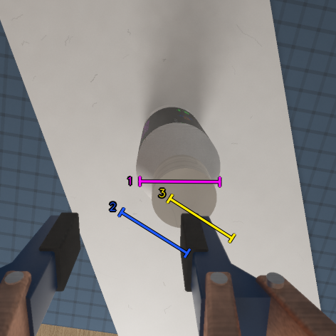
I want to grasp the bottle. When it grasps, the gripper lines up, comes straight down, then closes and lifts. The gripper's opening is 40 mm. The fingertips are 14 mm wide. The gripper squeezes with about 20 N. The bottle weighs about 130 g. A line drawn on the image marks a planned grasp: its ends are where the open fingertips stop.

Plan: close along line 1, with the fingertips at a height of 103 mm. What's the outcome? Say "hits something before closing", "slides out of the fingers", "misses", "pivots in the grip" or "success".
success
